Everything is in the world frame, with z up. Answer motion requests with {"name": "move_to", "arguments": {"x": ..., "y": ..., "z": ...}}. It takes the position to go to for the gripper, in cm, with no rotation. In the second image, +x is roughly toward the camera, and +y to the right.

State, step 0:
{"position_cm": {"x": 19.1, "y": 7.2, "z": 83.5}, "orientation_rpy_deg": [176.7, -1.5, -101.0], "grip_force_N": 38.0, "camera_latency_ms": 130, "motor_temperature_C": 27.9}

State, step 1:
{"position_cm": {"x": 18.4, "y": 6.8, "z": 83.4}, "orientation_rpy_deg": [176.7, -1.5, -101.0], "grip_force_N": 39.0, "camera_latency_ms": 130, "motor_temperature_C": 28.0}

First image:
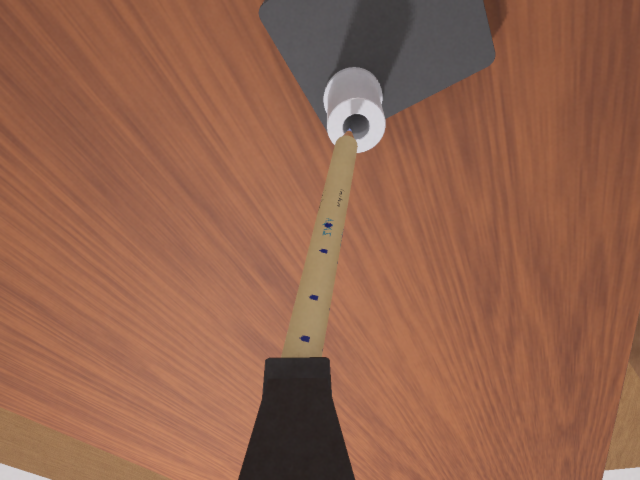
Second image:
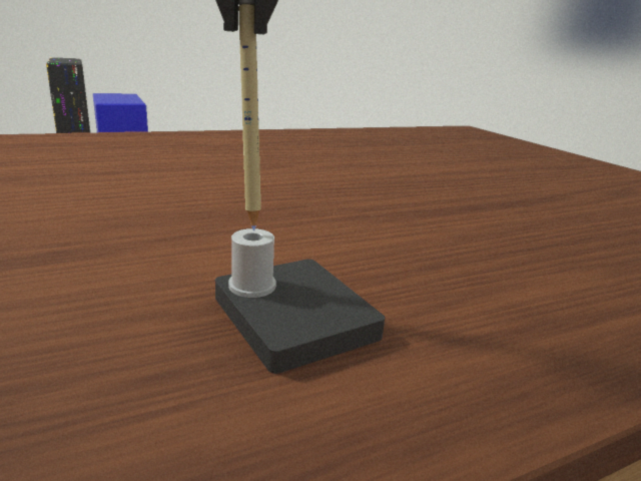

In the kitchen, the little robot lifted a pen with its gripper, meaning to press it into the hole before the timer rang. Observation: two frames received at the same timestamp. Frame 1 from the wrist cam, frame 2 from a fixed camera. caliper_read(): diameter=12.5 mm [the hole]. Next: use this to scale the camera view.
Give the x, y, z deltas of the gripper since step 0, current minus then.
{"x": -0.7, "y": -0.4, "z": -0.1}
